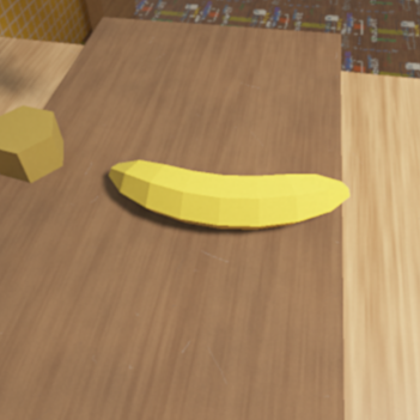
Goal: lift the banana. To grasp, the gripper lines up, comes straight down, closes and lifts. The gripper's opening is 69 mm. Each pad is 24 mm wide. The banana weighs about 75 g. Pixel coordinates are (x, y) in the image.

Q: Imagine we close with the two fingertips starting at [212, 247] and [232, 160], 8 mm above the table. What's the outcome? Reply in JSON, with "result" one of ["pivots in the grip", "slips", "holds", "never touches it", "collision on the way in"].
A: {"result": "holds"}
